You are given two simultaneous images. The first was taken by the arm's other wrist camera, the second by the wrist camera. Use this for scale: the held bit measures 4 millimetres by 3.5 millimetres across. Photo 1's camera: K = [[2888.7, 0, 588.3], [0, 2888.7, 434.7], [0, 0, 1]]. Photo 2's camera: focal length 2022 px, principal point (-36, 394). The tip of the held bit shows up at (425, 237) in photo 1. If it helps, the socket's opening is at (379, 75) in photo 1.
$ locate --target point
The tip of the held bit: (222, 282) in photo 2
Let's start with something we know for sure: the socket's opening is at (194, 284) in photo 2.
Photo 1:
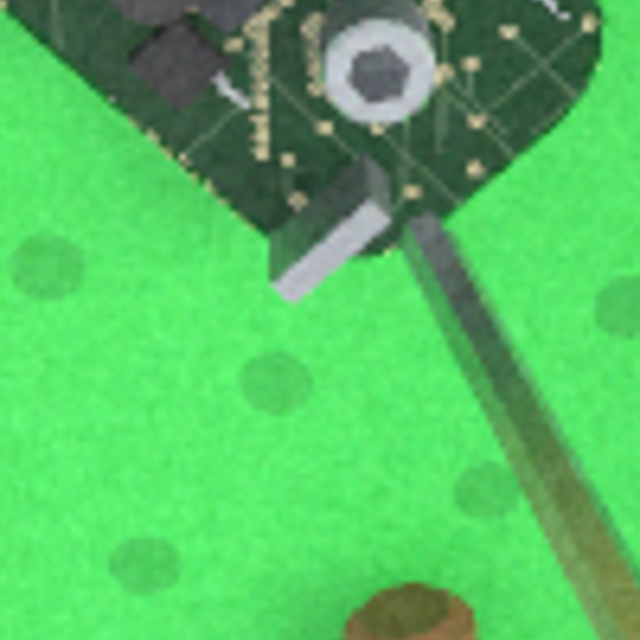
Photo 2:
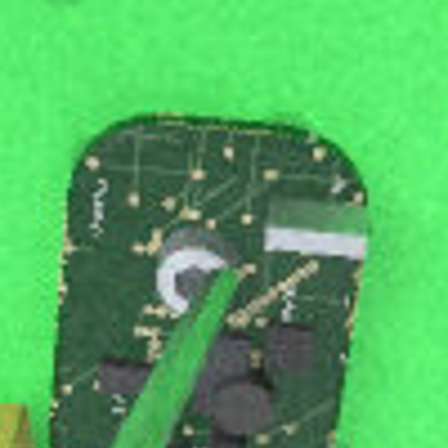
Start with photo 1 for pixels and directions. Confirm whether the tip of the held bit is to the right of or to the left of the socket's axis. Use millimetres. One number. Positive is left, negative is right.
-1.6
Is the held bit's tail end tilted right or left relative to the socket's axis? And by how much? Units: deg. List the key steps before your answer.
Tip at (425, 237)
30 mm back along its center line: (537, 448)
If it were straight, that would be at (460, 475)
The difference has a component of 79.5 px right
At about 16.54 px/mm, that's 79.5 / 16.54 = 4.8 mm
Its tail end leans asin(4.8 / 30) = 9° that way, so its tip points left
=> right, 9°
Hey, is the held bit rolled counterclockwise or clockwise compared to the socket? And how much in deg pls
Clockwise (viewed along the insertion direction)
Hard to tell from this view: probably between 4° clockwise and 26° counterclockwise. A closer look or another angle would help.
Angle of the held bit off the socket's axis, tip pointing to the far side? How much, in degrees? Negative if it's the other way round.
2
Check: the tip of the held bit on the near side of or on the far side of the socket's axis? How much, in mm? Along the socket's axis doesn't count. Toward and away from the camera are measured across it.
far side, 7.1 mm
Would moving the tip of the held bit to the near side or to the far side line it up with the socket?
near side
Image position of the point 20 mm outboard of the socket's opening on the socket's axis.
(396, 208)
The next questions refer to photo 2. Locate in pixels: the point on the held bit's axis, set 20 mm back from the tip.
(179, 367)
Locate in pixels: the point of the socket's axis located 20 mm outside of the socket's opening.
(180, 380)
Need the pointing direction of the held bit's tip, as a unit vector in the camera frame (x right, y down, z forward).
[0.30, -0.43, 0.85]
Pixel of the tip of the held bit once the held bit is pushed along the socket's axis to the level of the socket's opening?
(228, 231)
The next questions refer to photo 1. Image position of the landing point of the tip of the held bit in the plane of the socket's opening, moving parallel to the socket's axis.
(414, 160)
